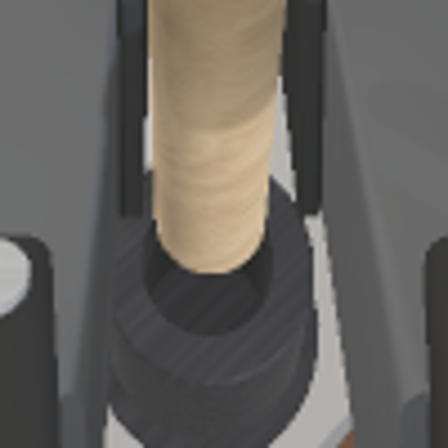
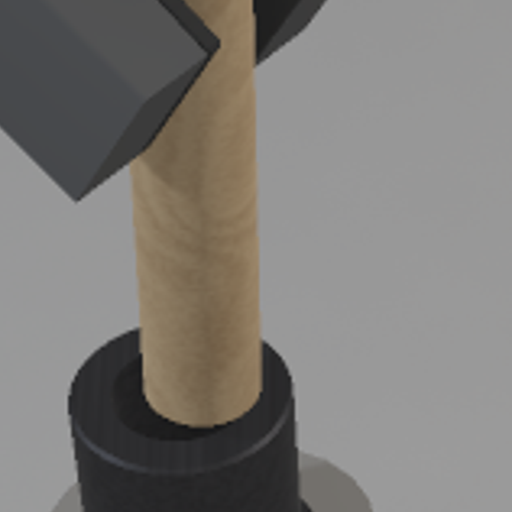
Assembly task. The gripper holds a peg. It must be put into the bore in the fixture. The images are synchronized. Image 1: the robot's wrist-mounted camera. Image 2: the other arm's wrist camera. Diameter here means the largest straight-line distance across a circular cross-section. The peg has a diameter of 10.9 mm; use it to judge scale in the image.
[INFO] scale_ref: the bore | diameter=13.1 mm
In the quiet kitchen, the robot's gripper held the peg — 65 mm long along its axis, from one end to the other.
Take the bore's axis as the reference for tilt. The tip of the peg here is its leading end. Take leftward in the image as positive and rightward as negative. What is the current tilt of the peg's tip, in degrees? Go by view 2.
2°
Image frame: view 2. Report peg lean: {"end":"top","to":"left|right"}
{"end":"top","to":"right"}
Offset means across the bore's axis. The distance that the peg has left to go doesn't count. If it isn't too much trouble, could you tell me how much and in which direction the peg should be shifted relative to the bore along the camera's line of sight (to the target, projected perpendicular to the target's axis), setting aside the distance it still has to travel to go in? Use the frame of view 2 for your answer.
2.5 mm away from the camera
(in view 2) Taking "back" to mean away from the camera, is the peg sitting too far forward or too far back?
too far forward
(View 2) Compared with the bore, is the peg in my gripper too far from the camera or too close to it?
It's too close to the camera.
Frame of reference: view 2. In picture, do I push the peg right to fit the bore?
No
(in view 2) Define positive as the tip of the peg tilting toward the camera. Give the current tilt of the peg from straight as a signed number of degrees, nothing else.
-2
